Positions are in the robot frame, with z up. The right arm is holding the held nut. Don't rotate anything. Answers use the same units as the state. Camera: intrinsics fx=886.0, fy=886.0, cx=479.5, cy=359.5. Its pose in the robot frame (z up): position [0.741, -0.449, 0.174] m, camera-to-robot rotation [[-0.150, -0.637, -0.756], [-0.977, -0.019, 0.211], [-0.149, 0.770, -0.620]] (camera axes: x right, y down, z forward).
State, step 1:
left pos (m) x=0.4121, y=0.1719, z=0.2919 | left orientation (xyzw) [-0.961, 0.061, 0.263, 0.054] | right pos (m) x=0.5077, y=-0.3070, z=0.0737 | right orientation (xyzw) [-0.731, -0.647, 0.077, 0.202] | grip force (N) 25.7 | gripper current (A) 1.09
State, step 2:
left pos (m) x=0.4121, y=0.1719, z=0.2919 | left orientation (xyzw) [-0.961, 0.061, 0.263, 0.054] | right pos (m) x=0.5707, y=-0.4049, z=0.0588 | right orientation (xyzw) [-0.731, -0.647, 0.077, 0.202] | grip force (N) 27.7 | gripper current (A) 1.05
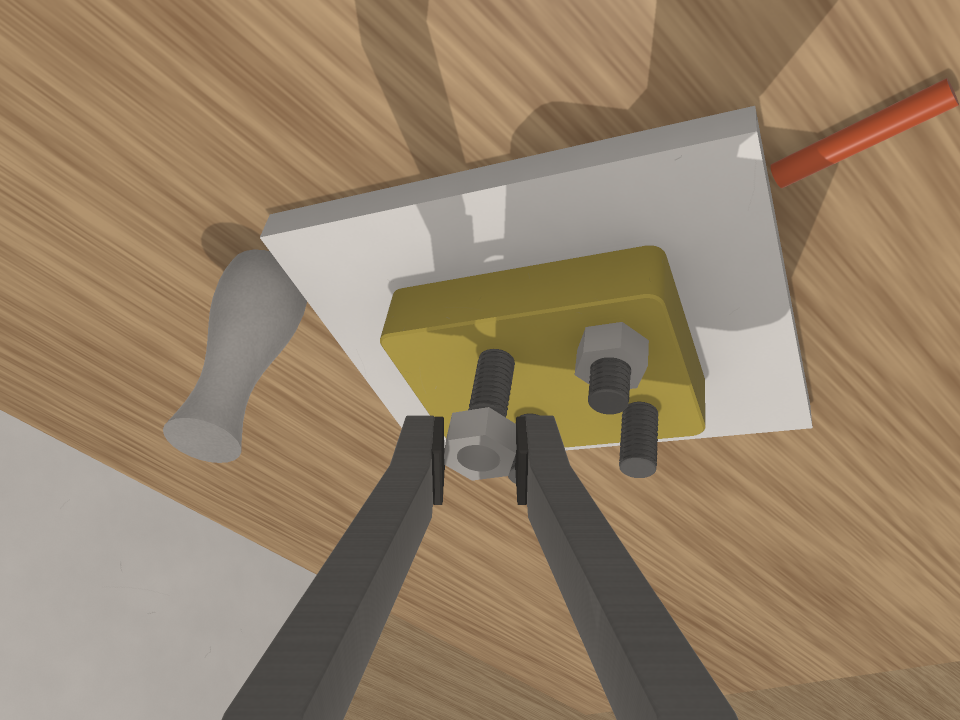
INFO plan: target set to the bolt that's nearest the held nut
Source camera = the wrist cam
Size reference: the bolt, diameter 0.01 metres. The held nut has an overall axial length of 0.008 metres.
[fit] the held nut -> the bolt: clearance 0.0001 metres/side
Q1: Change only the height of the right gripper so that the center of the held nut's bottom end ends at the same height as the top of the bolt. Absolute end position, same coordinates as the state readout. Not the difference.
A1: x=0.5707, y=-0.4049, z=0.0500

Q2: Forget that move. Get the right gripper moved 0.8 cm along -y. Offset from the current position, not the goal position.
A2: x=0.0000, y=-0.0080, z=0.0000
